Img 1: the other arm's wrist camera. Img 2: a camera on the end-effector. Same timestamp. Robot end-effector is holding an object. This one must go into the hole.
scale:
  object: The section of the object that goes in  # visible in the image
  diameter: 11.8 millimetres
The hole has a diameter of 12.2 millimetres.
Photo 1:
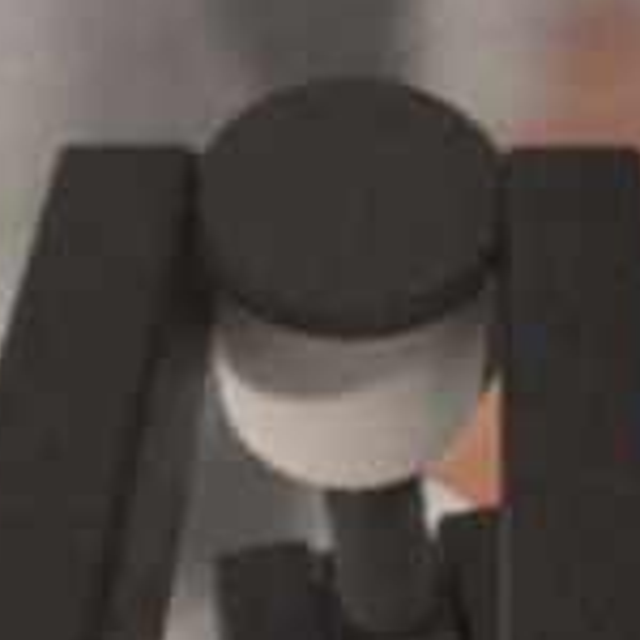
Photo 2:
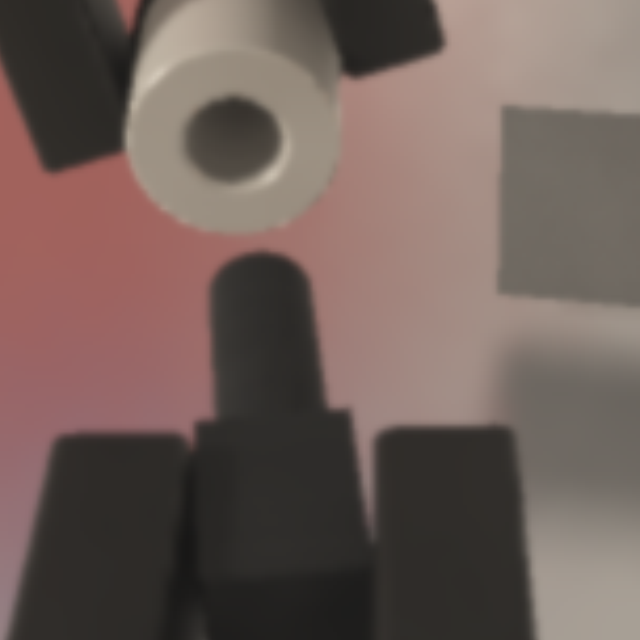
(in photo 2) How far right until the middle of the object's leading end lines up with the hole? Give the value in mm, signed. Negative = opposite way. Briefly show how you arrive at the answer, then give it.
Tip at [259, 287], hole at [234, 144]
Gap along the axis ≈ 24.5 mm
Pushed straight in, it lands at [262, 176]
Its miss has a component of 30.3 px right
Scale that way ≈ 8.15 px/mm
Offset = 30.3 / 8.15 = 3.7 mm
Answer: -3.7
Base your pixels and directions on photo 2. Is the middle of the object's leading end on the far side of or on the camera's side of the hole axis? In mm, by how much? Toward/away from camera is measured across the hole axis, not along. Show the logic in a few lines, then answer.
Photo 2: tip at [259, 287], hole at [234, 144]
Photo 1: tip at [370, 457], hole at [351, 375]
Let g be the gap along the axis, d the offset away from photo 2's camera, and s the offset to the right in photo 2
s ≈ 3.7 mm
In photo 2 it looks 15.7 mm out along the axis: 0.49 g + 0.87 d - 0.01 s = 15.7
In photo 1 it looks 9.2 mm out along the axis: 0.55 g - 0.79 d - 0.26 s = 9.2
Solving: g = 24.6 mm, d = 4.2 mm
Answer: 4.2 mm to the far side
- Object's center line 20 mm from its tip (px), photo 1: [380, 542]
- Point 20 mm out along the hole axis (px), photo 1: [351, 477]
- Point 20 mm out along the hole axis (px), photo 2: [229, 232]
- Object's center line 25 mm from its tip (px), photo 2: [272, 423]
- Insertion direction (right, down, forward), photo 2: [0.00, -0.59, 0.81]
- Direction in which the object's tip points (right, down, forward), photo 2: [-0.07, -0.59, 0.81]
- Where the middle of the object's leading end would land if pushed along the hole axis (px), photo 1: [372, 332]
